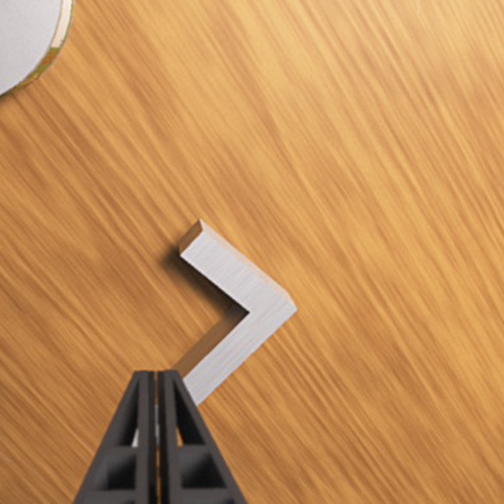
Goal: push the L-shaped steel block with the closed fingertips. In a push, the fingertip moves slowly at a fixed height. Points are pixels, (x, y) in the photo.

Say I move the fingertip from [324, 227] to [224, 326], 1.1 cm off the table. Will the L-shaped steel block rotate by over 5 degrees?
No
